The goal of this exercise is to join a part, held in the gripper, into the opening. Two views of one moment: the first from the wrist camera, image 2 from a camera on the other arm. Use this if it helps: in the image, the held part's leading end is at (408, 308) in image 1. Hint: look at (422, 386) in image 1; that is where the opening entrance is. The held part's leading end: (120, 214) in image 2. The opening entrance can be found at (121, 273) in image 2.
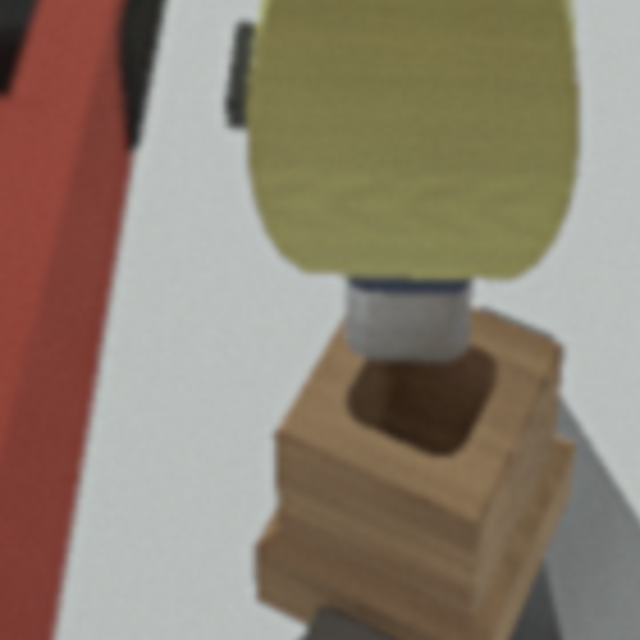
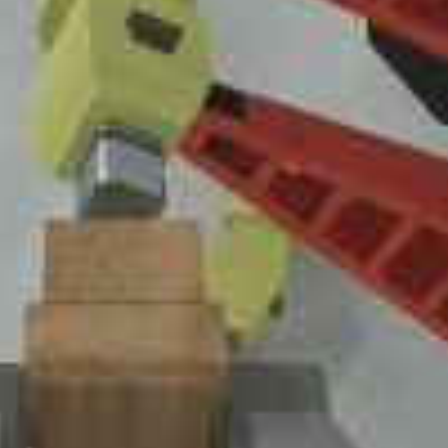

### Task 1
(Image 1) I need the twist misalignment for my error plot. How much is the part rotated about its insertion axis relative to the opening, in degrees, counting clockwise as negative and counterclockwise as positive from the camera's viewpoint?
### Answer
24°
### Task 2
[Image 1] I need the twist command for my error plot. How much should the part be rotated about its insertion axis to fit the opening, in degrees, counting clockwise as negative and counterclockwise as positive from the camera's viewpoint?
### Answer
-24°
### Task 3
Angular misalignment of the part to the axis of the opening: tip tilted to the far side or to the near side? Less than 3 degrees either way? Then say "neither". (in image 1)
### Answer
neither
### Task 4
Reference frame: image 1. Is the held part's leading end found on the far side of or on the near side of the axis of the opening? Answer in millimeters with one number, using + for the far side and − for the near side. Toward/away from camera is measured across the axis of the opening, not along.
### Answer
0.6
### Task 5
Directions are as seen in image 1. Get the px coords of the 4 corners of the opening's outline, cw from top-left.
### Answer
(393, 310), (508, 360), (455, 467), (334, 413)
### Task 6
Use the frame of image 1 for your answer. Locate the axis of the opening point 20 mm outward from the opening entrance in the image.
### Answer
(428, 225)
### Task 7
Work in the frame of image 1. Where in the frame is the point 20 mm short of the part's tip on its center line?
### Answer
(413, 135)
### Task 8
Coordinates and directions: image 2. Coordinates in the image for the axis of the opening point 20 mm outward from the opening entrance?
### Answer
(119, 170)
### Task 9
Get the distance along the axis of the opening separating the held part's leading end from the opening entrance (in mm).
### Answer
9.3
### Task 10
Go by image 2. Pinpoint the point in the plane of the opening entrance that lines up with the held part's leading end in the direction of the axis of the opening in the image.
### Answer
(121, 264)
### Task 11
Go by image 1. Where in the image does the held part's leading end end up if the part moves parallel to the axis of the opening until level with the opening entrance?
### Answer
(406, 379)
